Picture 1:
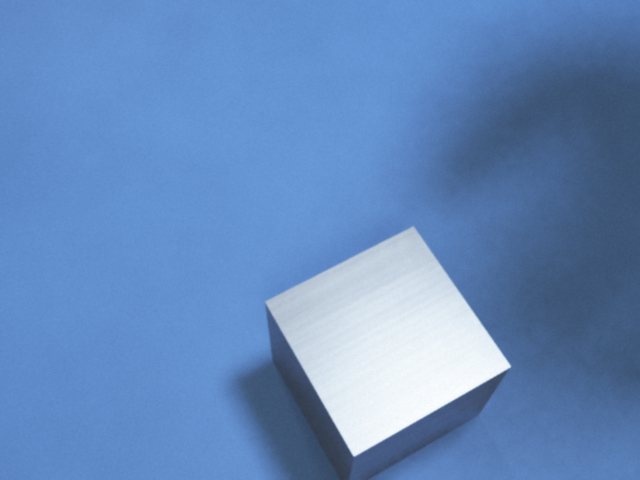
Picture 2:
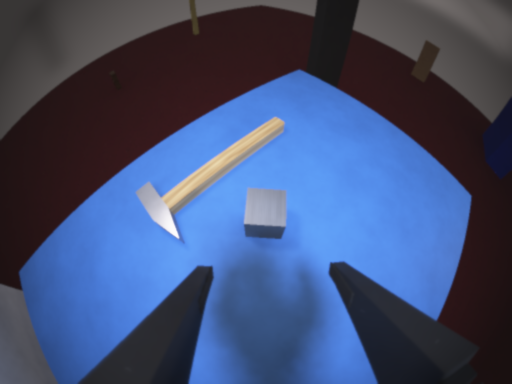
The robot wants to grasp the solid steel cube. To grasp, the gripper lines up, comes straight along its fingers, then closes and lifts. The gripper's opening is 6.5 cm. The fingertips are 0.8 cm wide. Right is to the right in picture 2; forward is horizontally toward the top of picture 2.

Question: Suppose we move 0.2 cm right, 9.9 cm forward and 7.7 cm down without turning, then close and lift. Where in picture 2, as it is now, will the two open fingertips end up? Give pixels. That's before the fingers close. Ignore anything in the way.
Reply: (235, 188) and (295, 188)

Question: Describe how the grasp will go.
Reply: The fingers miss it, and close on air.
